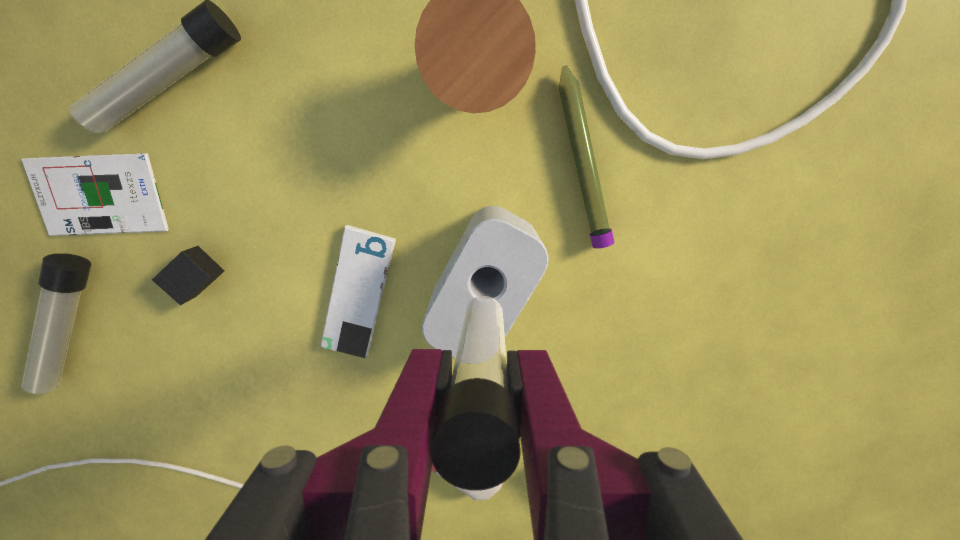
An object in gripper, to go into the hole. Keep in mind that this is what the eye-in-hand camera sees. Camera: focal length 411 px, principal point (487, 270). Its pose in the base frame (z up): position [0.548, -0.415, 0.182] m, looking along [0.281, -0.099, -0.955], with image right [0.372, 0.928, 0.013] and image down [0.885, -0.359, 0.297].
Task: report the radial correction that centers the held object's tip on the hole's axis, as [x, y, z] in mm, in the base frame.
[-1.5, 2.3, 0.0]

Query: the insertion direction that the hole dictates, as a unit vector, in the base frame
[0.00, 0.00, -1.00]

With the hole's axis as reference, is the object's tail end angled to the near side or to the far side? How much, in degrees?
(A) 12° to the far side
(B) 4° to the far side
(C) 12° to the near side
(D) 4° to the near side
D

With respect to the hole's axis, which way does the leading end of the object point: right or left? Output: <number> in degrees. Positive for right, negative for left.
1

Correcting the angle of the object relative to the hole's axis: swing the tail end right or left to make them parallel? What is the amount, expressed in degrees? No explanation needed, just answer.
1° right

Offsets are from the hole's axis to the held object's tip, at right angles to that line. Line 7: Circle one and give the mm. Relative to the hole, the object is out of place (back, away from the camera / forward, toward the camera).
Back, away from the camera, 2.2 mm

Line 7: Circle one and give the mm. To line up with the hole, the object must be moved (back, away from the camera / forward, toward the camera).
Forward, toward the camera, 2.2 mm

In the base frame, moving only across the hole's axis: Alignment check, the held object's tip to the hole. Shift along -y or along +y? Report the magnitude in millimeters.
2.3 mm +y

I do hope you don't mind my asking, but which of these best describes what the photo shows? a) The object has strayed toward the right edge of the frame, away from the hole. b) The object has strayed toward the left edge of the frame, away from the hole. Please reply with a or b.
b

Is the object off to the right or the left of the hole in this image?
The left

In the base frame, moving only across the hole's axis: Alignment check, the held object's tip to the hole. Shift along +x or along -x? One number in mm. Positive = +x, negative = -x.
-1.5

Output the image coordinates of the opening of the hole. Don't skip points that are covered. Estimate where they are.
(487, 284)

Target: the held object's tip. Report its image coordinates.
(483, 313)

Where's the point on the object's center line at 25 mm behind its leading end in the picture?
(482, 342)

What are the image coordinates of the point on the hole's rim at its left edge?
(470, 284)

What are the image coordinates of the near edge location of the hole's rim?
(487, 267)

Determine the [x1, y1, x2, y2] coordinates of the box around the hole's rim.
[470, 267, 504, 300]

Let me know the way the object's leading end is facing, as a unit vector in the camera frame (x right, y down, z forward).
[0.01, -0.23, 0.97]

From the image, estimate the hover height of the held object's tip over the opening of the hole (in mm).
24.4

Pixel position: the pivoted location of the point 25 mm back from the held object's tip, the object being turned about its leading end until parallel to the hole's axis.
(484, 347)

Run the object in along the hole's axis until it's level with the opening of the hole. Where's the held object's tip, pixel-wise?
(483, 289)
